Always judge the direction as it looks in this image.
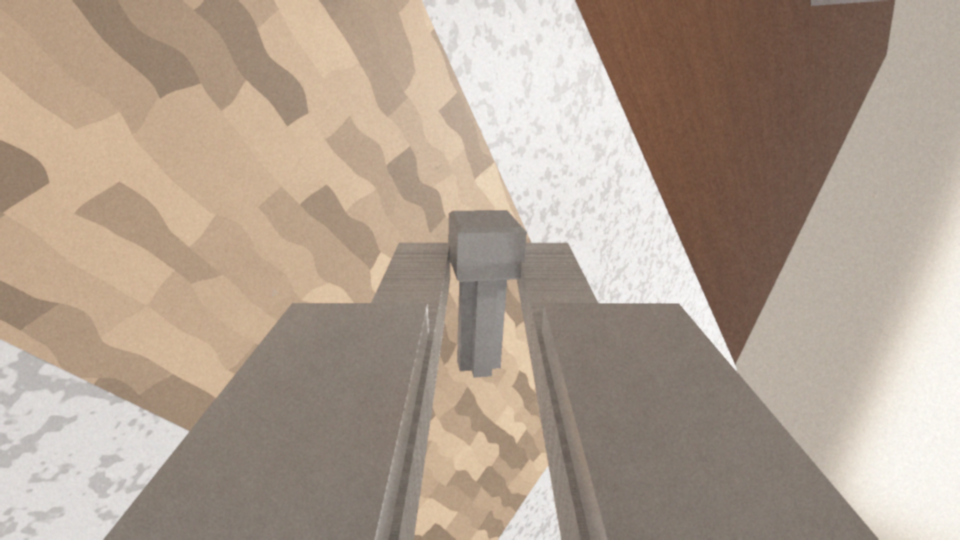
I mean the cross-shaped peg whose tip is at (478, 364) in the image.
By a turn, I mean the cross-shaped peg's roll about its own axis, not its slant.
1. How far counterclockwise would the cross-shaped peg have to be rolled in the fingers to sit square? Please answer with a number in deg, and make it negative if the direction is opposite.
-11
